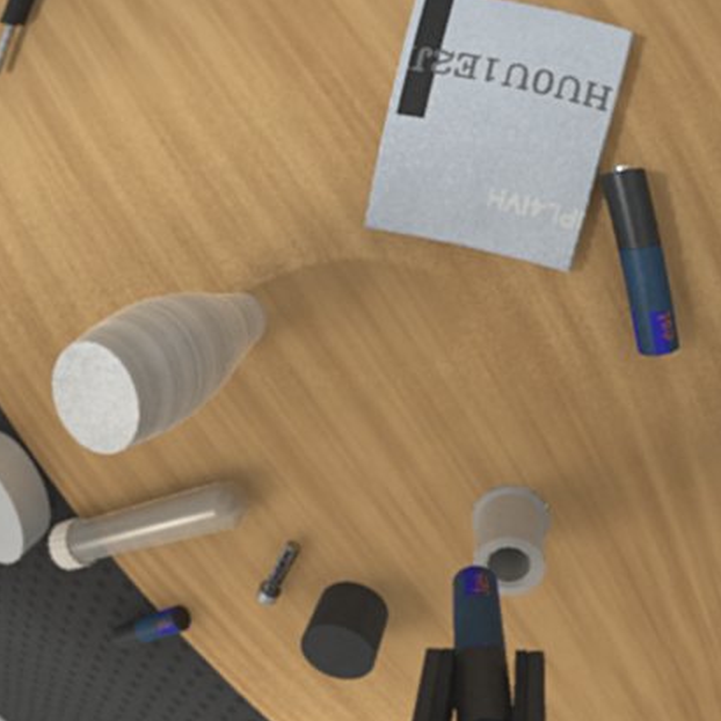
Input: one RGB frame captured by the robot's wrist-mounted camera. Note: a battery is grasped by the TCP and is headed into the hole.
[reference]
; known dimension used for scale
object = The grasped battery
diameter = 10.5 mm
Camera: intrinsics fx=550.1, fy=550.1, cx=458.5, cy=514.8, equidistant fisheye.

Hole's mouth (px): [508, 567]
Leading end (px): [474, 582]
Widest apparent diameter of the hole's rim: 43 px
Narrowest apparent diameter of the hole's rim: 35 px
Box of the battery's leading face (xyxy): [453, 565, 496, 599]
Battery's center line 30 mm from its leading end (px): [481, 678]
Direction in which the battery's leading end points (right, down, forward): [-0.02, -0.51, 0.86]
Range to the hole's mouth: 14.0 cm
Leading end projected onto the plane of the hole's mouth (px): [478, 554]

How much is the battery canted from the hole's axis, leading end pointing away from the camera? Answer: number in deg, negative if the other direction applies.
1

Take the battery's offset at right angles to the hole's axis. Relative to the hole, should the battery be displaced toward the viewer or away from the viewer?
Away from the viewer

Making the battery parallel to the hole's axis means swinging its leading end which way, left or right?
Right

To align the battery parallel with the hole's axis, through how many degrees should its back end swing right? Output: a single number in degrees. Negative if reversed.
-7

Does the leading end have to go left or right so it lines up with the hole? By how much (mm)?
Right, 8 mm

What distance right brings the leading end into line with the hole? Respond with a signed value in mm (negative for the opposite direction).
8
